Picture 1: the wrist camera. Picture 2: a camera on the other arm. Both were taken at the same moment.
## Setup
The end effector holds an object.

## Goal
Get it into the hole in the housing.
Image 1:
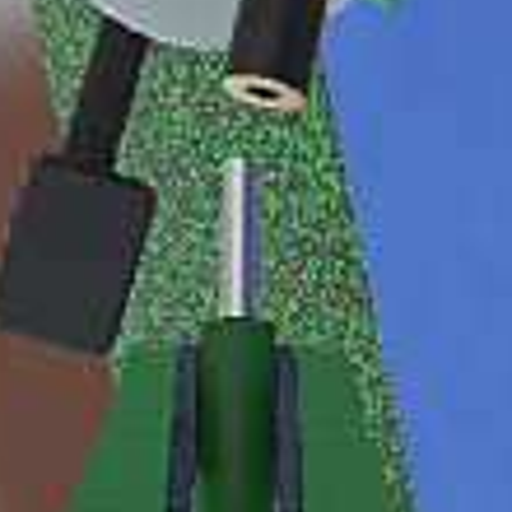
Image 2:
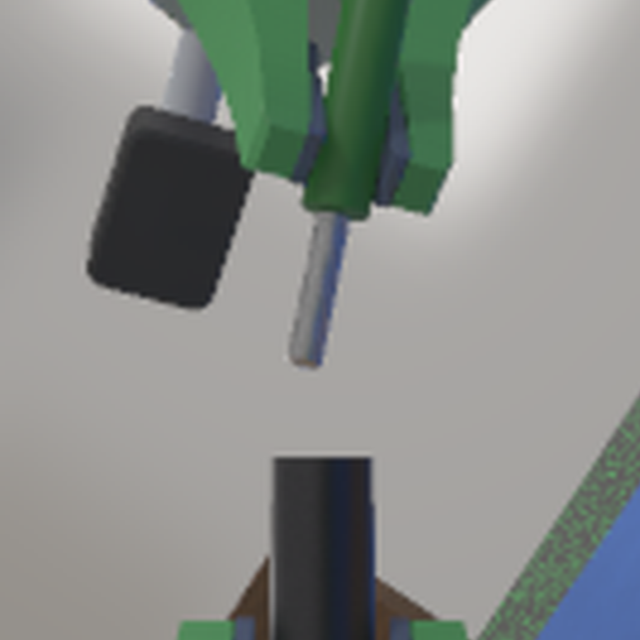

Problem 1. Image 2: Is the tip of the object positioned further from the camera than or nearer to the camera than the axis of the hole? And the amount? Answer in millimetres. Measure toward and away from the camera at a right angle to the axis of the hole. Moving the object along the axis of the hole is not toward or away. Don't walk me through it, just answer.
Further, 5.8 mm
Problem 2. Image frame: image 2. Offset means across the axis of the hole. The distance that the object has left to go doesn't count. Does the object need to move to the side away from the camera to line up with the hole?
No
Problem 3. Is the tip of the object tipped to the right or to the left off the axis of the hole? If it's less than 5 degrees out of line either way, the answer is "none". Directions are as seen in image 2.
Left
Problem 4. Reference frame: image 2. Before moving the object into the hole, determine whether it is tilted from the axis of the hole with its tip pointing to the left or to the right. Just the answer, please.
Left
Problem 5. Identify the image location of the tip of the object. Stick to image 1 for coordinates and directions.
(241, 157)
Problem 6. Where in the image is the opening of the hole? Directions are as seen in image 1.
(263, 92)
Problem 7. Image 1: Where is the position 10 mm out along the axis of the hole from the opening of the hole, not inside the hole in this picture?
(245, 173)
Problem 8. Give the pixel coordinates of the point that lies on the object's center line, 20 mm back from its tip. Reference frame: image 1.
(237, 345)
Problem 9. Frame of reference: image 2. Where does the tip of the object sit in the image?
(303, 366)
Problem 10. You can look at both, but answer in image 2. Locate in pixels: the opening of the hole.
(322, 457)
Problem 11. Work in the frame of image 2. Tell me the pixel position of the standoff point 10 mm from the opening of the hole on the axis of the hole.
(322, 361)
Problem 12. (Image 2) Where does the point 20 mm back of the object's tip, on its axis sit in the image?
(337, 195)
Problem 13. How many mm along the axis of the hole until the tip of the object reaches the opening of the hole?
9.9 mm
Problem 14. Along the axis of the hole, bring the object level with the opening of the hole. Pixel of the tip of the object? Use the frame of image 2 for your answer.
(303, 458)
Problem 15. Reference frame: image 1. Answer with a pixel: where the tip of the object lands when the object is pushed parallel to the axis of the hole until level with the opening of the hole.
(259, 74)
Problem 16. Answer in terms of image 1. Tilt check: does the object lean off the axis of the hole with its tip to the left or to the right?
Left
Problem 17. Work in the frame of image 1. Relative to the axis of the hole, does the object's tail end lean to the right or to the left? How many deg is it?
Right, 12 degrees
